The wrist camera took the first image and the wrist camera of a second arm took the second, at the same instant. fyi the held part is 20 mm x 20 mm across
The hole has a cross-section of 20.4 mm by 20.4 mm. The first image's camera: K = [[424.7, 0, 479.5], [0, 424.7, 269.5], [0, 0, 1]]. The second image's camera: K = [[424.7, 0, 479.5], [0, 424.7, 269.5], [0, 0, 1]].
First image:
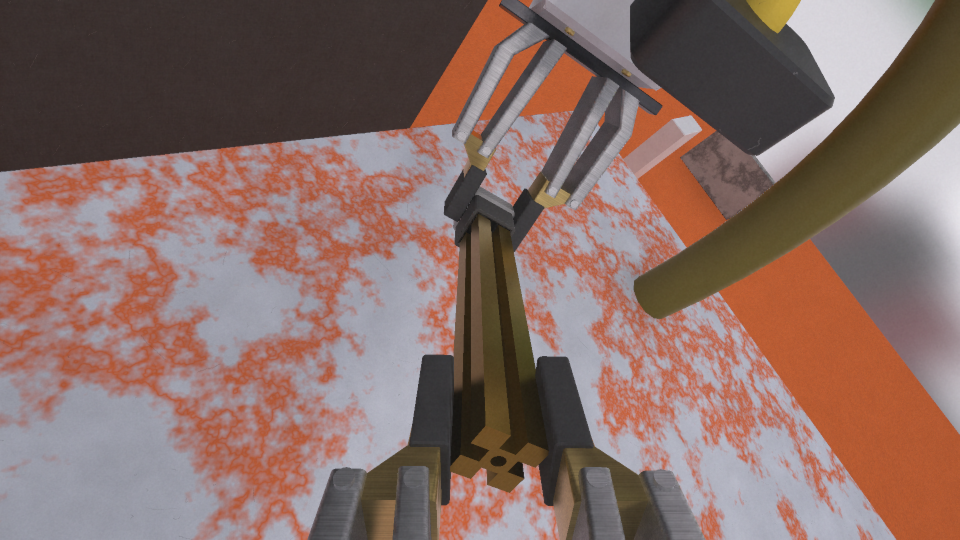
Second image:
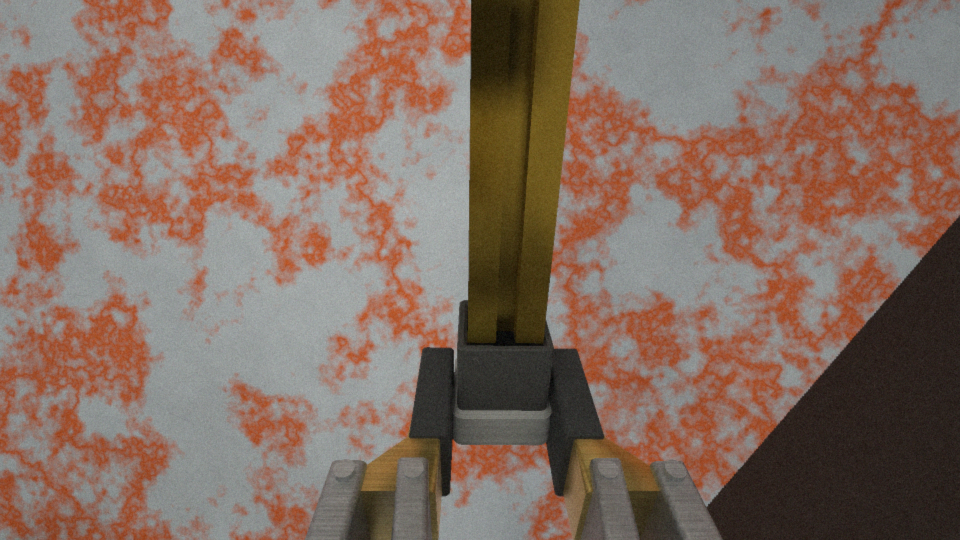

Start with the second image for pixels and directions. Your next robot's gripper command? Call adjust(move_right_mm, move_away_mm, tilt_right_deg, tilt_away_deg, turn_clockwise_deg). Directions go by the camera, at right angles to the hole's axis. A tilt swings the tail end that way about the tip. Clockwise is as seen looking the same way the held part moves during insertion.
adjust(0.0, 0.0, 0, 0, 0)
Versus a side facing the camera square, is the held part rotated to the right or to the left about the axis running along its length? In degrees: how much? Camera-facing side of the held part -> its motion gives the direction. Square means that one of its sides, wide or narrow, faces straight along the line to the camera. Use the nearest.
right, 5°
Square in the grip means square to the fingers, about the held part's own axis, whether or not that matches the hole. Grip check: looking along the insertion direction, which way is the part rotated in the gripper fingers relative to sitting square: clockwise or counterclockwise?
Clockwise
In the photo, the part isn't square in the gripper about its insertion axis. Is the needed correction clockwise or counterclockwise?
Counterclockwise
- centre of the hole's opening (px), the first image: [484, 237]
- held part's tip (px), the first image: [484, 237]
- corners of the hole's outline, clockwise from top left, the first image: [478, 213], [510, 231], [490, 259], [459, 243]
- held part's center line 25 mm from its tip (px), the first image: [485, 258]
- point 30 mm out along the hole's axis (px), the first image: [486, 263]
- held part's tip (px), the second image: [503, 321]
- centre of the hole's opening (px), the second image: [503, 322]
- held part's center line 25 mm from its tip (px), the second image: [507, 240]
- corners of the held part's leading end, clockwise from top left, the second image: [468, 303], [533, 304], [543, 343], [467, 342]
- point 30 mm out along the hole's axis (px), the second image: [508, 223]
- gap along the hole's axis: 0.2 mm
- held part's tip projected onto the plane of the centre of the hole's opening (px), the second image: [503, 322]
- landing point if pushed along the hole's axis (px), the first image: [484, 237]
